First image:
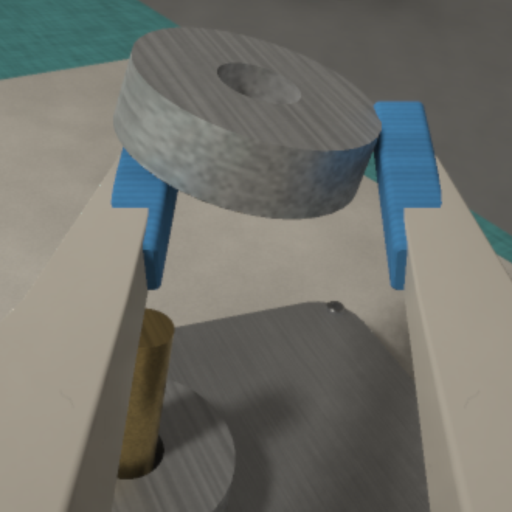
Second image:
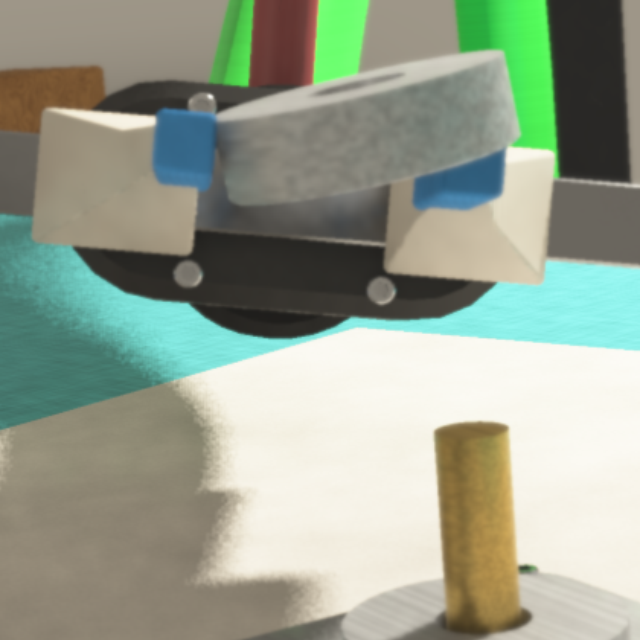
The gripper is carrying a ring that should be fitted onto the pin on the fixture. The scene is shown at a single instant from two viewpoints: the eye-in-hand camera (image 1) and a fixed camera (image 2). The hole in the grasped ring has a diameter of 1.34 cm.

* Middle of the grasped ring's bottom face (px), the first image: (237, 146)
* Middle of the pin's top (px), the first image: (144, 327)
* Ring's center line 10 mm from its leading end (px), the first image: (256, 90)
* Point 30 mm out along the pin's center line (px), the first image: (166, 171)
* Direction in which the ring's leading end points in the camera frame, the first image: [-0.31, 0.90, 0.32]
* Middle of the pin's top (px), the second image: (471, 429)
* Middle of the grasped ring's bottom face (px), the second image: (373, 167)
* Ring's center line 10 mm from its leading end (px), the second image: (357, 94)
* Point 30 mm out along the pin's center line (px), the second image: (456, 211)
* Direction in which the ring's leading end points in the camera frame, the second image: [0.23, 0.96, 0.18]
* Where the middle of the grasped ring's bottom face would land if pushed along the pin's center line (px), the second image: (393, 435)
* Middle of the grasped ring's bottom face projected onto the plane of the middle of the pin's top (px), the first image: (205, 338)
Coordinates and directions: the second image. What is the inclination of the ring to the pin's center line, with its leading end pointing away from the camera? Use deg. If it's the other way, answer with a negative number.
1
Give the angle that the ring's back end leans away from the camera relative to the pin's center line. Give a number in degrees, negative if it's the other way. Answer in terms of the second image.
-1
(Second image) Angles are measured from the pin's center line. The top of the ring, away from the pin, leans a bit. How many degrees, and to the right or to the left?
8° to the left
